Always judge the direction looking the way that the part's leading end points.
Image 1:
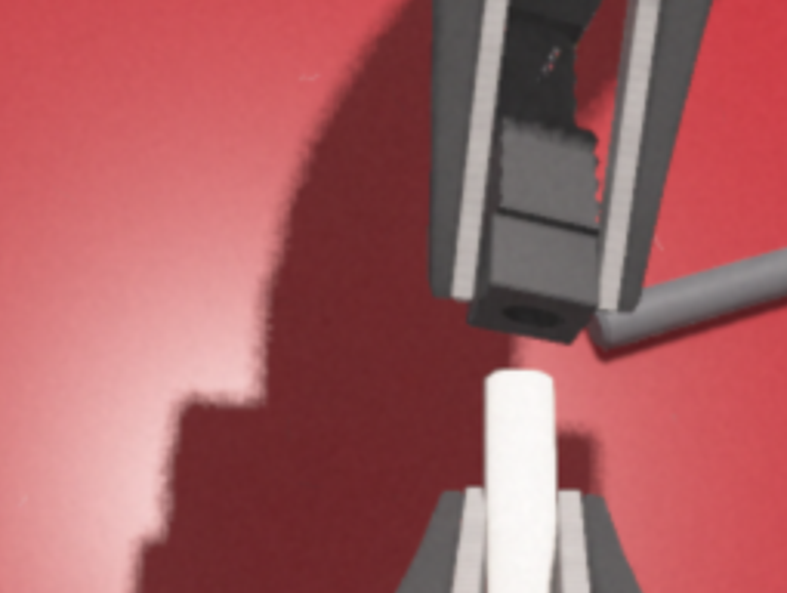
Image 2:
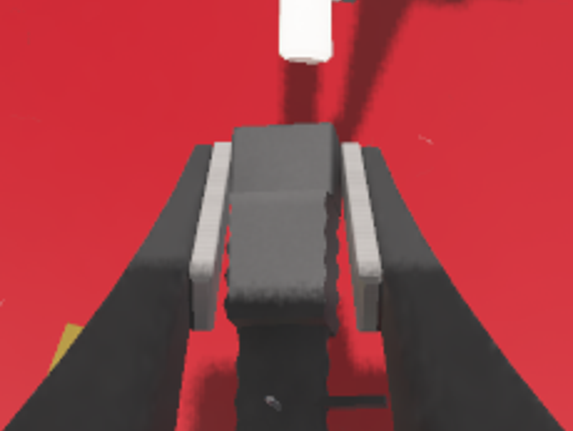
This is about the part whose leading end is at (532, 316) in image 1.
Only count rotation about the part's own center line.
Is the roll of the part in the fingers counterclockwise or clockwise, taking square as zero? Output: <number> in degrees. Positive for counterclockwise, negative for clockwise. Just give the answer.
11

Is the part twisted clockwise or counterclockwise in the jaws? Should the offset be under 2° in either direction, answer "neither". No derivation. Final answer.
counterclockwise
